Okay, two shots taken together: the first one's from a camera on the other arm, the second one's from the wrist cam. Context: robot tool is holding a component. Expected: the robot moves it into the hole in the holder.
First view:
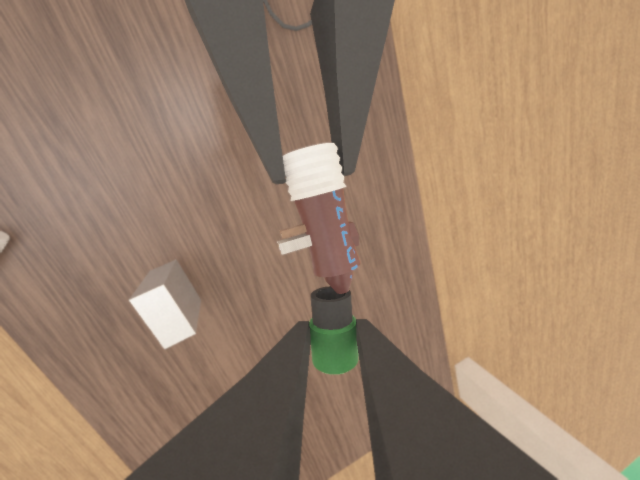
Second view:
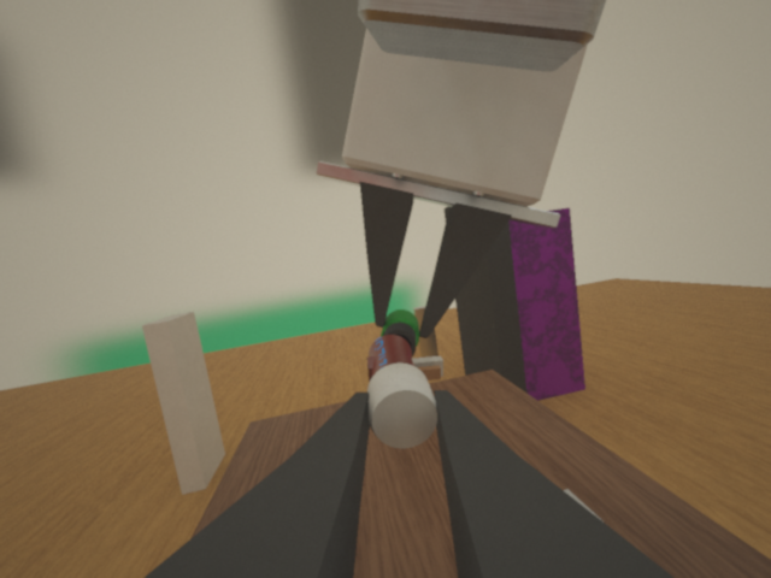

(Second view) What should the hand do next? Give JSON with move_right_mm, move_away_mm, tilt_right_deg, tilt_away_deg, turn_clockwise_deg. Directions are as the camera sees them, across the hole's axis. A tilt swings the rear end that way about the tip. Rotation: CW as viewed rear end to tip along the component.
{"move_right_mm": 4.8, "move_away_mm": -0.4, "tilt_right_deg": -10, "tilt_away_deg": 1, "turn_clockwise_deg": 0}
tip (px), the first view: [342, 290]
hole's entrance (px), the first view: [330, 293]
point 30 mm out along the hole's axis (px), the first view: [325, 215]
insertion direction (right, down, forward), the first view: [0.07, 0.98, 0.19]
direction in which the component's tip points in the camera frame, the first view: [0.25, 0.95, 0.20]
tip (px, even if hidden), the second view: [387, 345]
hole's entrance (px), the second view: [398, 346]
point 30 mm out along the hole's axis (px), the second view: [394, 379]
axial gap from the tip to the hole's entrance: 1 mm
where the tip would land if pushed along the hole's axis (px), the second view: [388, 345]
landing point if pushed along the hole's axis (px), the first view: [342, 292]
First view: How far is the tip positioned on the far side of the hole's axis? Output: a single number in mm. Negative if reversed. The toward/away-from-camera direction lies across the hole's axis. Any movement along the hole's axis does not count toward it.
1
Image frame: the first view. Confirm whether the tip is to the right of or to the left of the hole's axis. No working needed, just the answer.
right
